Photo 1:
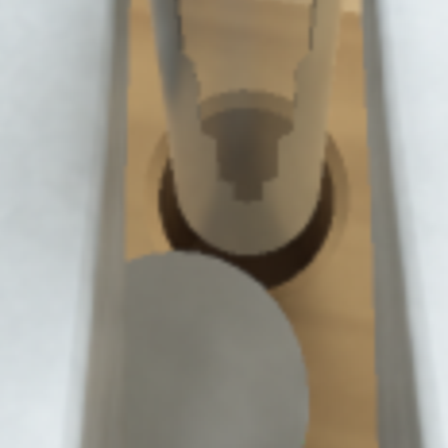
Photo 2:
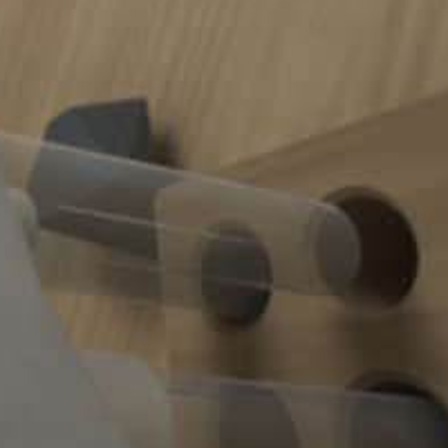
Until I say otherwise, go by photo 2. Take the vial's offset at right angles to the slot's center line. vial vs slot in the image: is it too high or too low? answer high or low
low
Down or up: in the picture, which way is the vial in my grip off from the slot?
down
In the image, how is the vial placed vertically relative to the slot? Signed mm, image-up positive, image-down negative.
-0.7 mm
